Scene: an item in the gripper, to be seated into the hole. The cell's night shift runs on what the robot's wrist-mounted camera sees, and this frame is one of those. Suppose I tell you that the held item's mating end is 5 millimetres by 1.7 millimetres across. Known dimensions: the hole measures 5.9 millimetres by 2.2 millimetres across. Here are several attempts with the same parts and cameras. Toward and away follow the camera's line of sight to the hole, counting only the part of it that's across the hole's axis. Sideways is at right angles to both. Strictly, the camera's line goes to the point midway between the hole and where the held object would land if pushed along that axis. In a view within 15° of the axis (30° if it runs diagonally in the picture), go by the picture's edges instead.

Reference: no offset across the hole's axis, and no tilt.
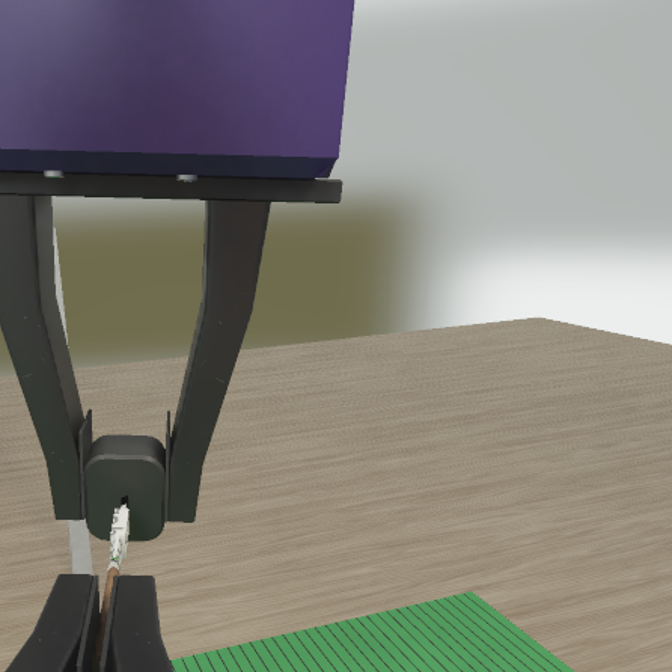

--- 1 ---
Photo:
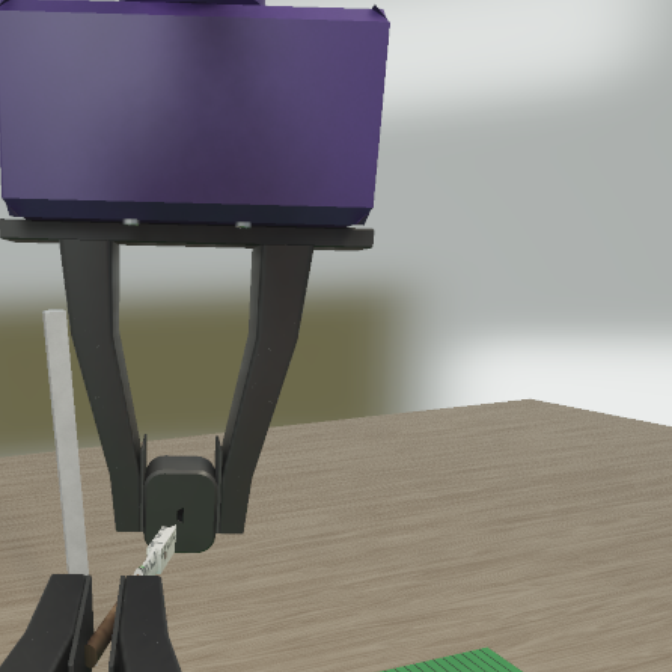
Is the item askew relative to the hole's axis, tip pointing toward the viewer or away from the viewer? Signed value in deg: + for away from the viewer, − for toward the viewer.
0.1
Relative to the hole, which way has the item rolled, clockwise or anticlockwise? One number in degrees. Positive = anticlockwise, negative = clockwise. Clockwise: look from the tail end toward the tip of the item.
-0.1
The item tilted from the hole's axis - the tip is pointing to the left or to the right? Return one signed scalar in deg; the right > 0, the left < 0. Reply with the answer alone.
15.5
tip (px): (173, 531)
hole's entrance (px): (180, 515)
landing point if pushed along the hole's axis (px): (174, 502)
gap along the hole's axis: 2.3 cm

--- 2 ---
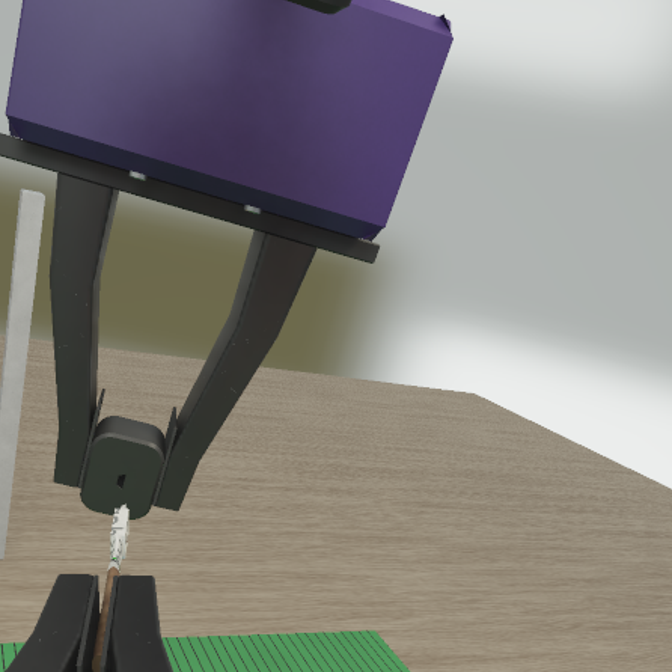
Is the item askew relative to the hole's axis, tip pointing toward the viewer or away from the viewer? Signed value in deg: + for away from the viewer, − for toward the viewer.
0.0
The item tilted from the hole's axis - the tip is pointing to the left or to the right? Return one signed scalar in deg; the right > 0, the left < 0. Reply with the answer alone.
0.0
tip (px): (123, 510)
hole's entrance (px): (120, 481)
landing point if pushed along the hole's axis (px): (128, 475)
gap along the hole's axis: 2.4 cm

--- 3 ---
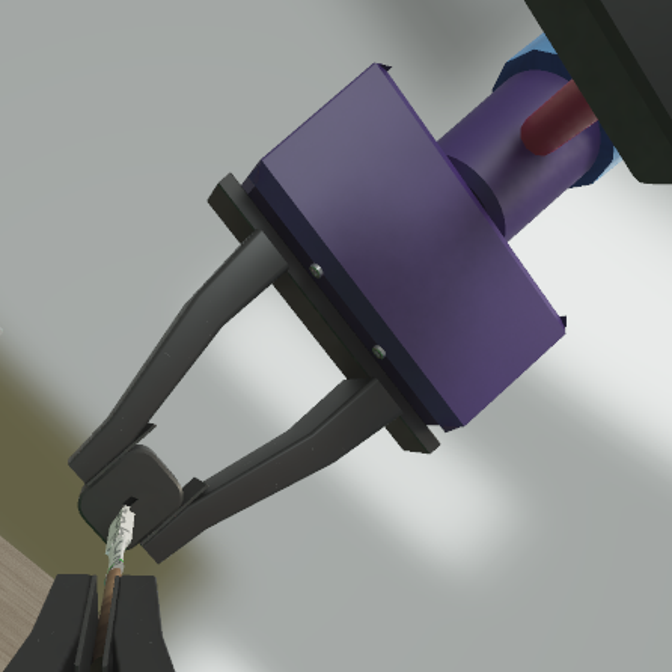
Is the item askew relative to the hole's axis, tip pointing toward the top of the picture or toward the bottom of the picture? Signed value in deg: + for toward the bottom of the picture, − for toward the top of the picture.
-18.7
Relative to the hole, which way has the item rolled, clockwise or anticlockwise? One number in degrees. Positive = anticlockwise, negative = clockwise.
17.7
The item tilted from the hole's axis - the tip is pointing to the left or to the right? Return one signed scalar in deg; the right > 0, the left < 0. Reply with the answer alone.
5.4
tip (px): (123, 510)
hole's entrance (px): (129, 502)
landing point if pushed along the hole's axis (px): (123, 503)
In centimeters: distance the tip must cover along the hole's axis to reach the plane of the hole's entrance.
Unclear when looking along the axis: roughly 0 to 2.2 cm. A side view would help.

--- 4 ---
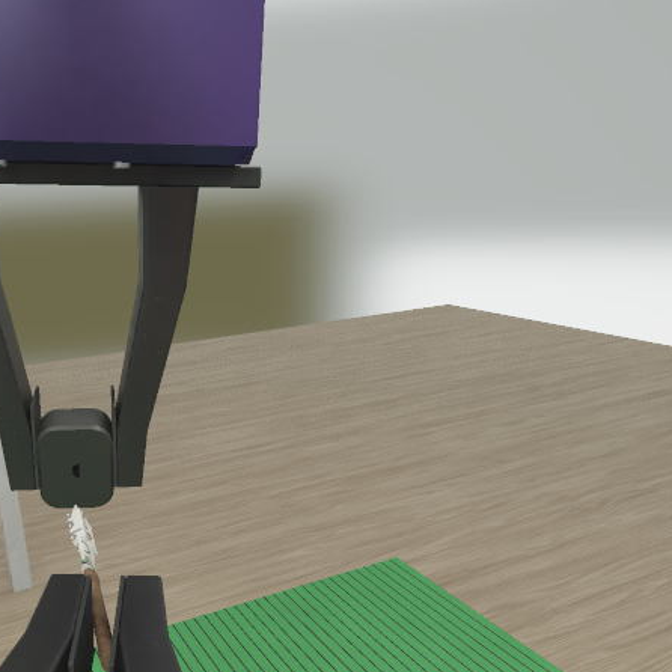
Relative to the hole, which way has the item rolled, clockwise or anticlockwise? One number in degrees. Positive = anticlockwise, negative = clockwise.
24.1
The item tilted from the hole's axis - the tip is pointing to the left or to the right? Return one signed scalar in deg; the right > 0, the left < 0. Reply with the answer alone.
-7.5
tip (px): (77, 511)
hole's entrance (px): (76, 471)
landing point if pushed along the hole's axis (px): (78, 474)
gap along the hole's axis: 2.4 cm

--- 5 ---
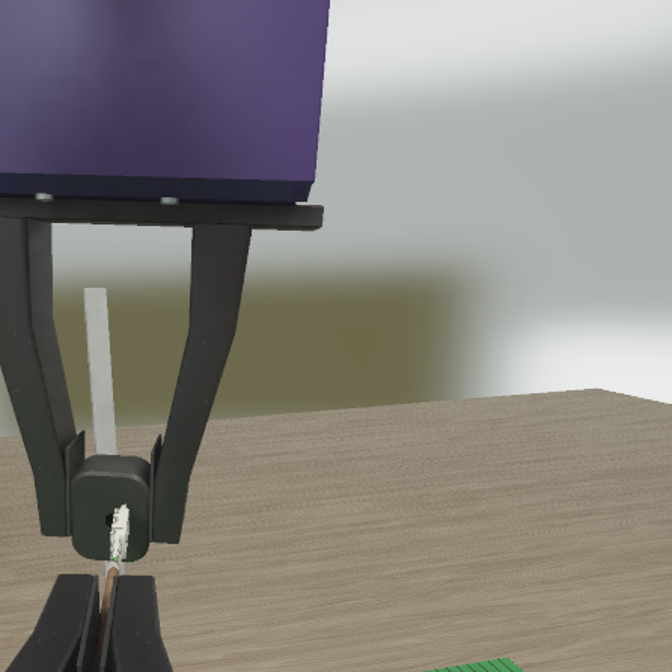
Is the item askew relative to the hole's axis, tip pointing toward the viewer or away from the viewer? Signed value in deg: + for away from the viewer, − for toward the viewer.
-3.3
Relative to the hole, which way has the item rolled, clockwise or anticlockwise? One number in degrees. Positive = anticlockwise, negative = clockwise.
0.0
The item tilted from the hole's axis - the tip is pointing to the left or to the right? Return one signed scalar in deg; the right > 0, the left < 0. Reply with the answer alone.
-6.1
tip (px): (123, 510)
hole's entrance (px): (109, 521)
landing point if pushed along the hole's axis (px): (124, 506)
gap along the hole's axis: 0.3 cm

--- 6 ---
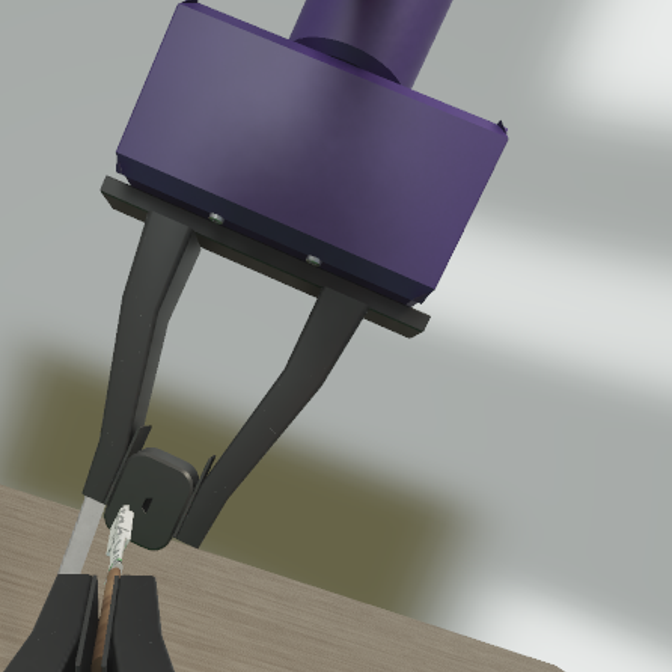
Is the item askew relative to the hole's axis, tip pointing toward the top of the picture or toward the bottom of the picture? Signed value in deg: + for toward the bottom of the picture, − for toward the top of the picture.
-18.4
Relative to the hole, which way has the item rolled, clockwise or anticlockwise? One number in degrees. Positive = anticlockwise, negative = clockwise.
-3.3
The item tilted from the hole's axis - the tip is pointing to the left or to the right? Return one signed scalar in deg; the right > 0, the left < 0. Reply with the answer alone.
-8.3
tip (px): (123, 510)
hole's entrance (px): (146, 504)
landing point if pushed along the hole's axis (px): (139, 496)
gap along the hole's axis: 2.2 cm

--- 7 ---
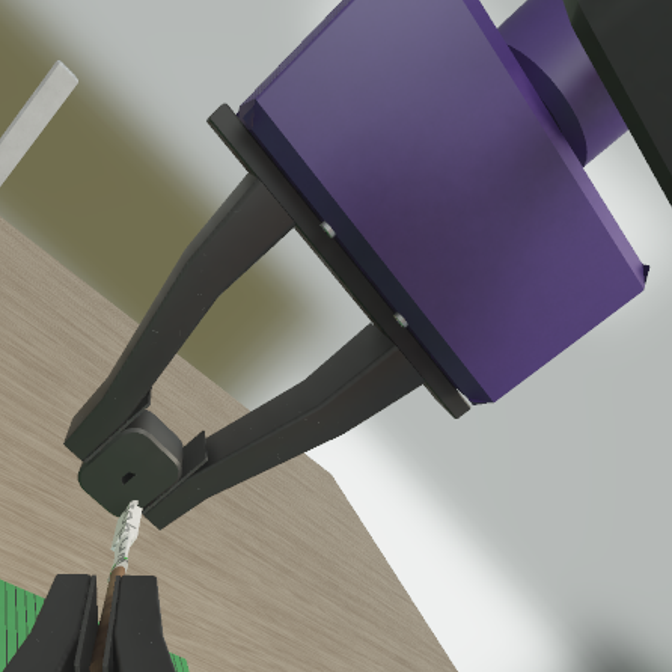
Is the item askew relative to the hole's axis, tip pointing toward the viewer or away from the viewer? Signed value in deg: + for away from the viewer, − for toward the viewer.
0.0
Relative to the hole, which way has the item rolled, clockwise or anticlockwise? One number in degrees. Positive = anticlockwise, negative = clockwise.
13.6
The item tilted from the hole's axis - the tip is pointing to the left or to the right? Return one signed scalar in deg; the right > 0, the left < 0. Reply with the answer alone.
0.0
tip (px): (131, 504)
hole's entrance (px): (127, 477)
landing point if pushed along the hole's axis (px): (136, 480)
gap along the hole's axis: 1.5 cm
